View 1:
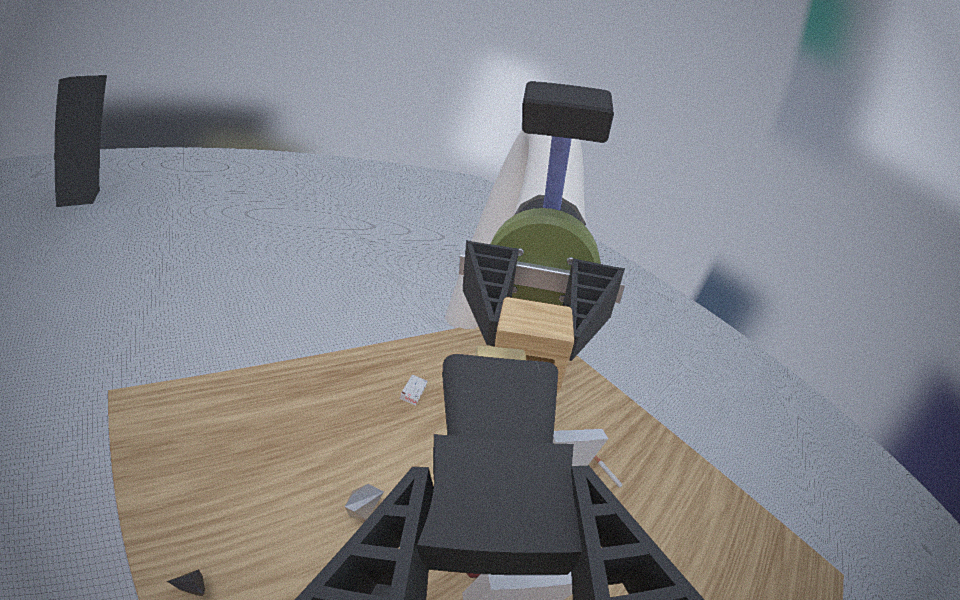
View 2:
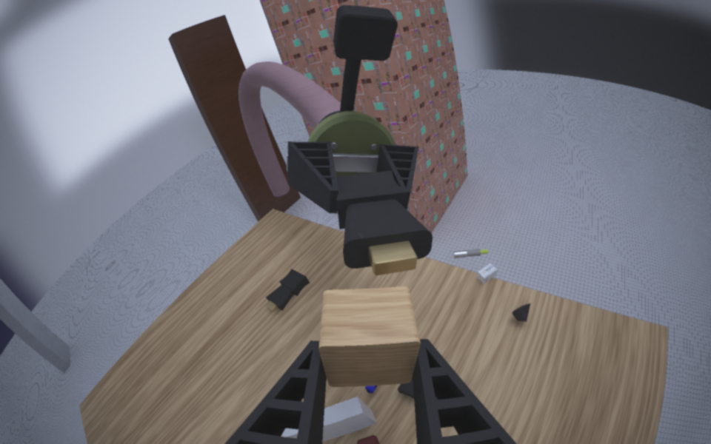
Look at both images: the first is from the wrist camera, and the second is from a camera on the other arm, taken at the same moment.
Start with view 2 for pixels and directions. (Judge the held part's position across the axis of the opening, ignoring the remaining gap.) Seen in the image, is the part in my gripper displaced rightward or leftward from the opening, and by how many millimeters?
Rightward, 15.7 mm
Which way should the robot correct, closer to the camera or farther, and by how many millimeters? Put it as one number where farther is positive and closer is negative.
+11.8 mm
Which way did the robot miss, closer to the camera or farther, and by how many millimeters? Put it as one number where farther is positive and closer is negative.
-11.8 mm
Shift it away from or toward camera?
Away
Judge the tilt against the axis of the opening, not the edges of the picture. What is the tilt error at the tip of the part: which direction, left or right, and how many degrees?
Right, 8°
